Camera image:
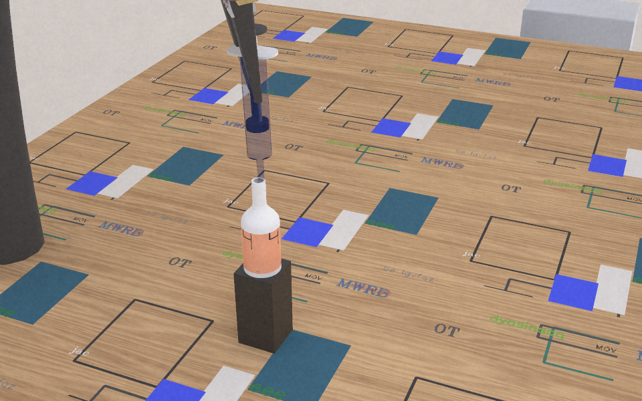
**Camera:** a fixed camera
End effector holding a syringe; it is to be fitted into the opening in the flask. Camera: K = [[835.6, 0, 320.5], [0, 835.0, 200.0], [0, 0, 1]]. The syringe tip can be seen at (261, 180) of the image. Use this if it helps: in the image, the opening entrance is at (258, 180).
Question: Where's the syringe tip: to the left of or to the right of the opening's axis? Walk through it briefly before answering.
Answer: Lower end at (261, 180), opening at (258, 180)
Gap along the axis ≈ 1.0 mm
Pushed straight in, it lands at (261, 181)
Its miss has a component of 3.0 px to the right
Scale that way ≈ 1.38 px/mm
Offset = 3.0 / 1.38 = 2.2 mm
Answer: right
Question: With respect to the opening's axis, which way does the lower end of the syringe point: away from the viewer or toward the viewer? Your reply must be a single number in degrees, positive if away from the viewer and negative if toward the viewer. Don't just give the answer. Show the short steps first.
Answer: If it were straight, the syringe would be seen about 61° from end-on
It's seen about 61° from end-on
Its top leans 61 - 61 = 0°
Answer: 0
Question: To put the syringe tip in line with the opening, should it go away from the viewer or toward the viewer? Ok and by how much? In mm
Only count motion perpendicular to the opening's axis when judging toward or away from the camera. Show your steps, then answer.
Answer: Lower end at (261, 180), opening at (258, 180)
Gap along the axis ≈ 1.0 mm
Pushed straight in, it lands at (261, 181)
Its miss has a component of 0.8 px toward the viewer
Scale that way ≈ 0.67 px/mm
Offset = 0.8 / 0.67 = 1.2 mm
Answer: away, 1.2 mm
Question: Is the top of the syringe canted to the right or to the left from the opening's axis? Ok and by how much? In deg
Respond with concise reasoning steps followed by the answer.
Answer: Lower end at (261, 180)
50 mm back along its center line: (257, 117)
If it were straight, that would be at (258, 117)
The difference has a component of 1.5 px to the left
At about 1.44 px/mm, that's 1.5 / 1.44 = 1.0 mm
Its top leans asin(1.0 / 50) = 1° that way, so its lower end points to the right
Answer: left, 1 degree
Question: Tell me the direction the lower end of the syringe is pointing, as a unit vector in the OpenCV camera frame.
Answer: [0.02, 0.86, 0.50]
